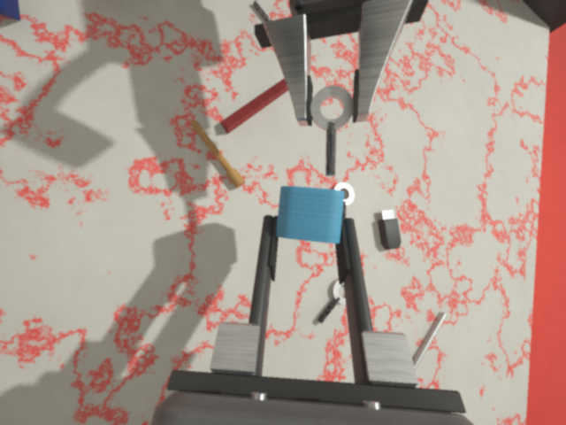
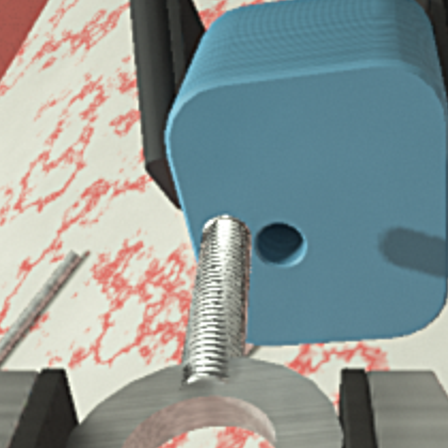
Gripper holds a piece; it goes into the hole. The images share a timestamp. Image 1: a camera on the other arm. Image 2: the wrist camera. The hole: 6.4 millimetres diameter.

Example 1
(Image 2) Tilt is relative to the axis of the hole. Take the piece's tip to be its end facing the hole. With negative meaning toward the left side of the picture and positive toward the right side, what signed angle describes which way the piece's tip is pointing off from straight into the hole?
-4°
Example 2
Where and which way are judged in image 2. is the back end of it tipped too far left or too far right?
right
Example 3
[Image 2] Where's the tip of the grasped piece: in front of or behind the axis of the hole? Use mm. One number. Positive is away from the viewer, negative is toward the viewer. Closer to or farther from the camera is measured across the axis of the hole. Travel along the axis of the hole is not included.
-6
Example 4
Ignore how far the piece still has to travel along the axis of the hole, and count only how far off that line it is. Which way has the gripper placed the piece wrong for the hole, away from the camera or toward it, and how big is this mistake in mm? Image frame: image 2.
Toward the camera, 6 mm.
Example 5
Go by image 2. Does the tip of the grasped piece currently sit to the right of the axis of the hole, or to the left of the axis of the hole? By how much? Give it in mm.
7 mm left
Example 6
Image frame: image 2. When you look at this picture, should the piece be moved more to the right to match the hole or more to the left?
right
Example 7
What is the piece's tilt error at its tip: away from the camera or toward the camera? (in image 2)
The tip is off by 4° away from the camera.
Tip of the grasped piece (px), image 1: (330, 175)
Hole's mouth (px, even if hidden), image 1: (319, 192)
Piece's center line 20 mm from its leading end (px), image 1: (331, 139)
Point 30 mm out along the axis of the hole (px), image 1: (324, 141)
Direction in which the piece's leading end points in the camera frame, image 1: [-0.01, 1.00, 0.04]
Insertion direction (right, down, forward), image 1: [-0.09, 1.00, 0.01]
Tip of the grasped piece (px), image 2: (227, 237)
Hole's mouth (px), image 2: (280, 245)
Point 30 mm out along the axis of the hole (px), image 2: (258, 405)
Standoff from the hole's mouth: 9 mm
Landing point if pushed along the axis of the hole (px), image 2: (236, 198)
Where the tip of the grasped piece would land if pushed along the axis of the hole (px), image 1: (328, 191)
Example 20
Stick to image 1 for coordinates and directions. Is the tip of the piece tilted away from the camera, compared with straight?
Yes
